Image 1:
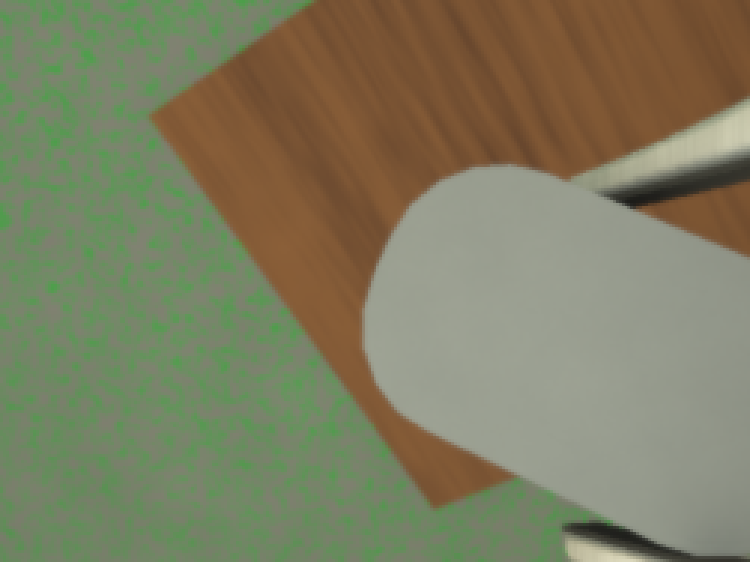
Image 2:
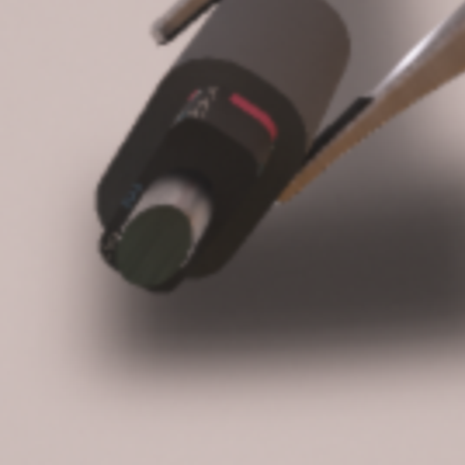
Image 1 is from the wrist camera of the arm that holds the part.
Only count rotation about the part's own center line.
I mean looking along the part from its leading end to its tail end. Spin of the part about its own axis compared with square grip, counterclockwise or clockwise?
Counterclockwise
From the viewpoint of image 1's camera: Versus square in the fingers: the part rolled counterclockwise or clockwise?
Clockwise
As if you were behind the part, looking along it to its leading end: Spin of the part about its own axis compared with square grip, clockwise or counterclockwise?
Clockwise
